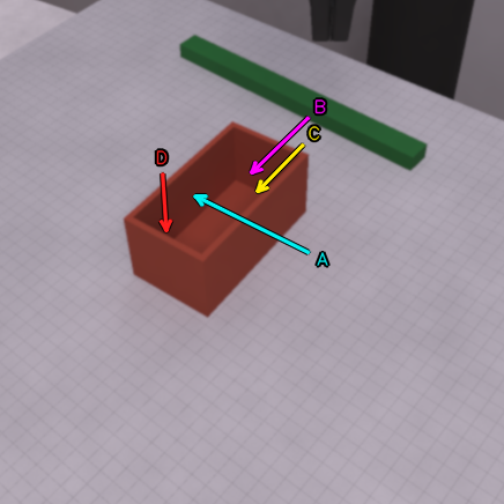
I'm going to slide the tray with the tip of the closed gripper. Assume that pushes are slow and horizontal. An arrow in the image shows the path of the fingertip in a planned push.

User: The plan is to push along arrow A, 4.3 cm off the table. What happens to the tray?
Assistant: It slides, and turns clockwise by about 30° (seen from above).
